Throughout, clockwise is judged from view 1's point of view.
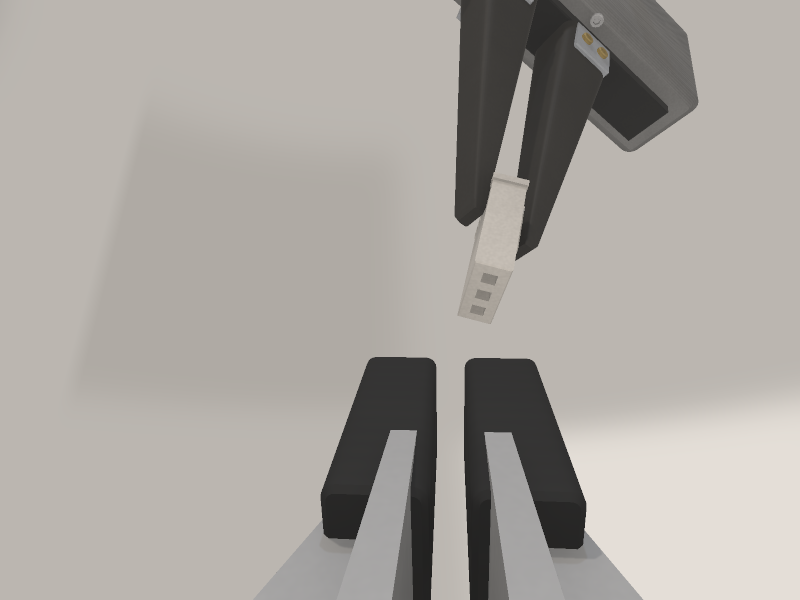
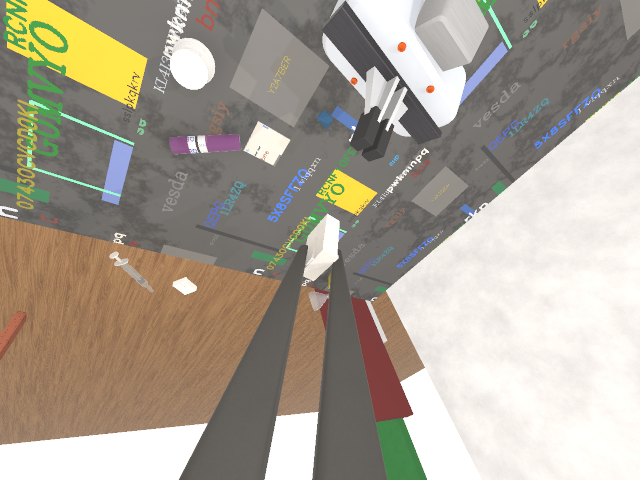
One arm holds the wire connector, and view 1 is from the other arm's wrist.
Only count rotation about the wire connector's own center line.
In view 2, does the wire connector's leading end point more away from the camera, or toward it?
Away
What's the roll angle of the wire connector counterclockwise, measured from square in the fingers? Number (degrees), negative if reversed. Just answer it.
28
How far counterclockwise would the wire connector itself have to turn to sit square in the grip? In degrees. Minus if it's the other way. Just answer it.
-28
